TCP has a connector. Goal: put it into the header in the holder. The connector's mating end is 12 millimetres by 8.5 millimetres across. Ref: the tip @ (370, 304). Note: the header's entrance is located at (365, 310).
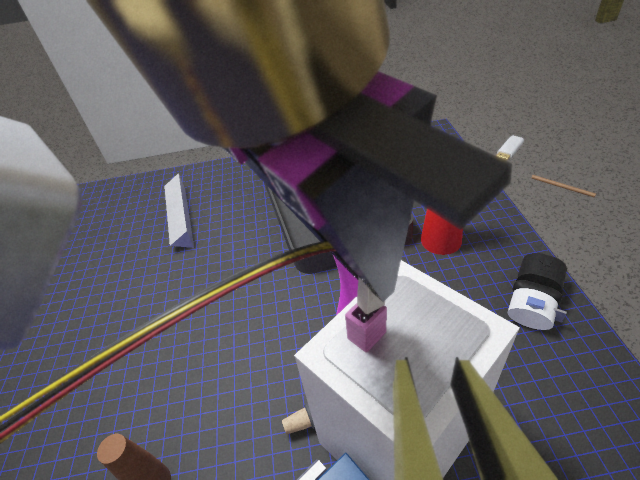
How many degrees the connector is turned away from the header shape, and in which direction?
12° clockwise
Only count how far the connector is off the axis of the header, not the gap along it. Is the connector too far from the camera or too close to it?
Too far from the camera, by 2.9 mm.
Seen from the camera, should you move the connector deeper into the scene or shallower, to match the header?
Shallower
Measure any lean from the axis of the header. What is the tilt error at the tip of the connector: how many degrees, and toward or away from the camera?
6° toward the camera
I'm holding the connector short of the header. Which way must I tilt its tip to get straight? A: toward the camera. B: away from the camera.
B
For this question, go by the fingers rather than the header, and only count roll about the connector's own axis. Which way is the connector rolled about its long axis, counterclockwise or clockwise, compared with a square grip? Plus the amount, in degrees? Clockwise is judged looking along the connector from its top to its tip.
clockwise, 4°
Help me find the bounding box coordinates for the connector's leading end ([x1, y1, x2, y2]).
[355, 294, 385, 315]
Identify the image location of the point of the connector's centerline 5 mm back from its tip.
(371, 297)
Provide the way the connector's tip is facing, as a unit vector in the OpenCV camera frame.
[0.00, 0.78, 0.62]
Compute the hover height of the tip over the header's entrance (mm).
1.1 mm
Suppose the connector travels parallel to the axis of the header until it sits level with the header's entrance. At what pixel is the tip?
(370, 305)
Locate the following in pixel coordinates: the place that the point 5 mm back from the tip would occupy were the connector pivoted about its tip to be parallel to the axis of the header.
(370, 298)
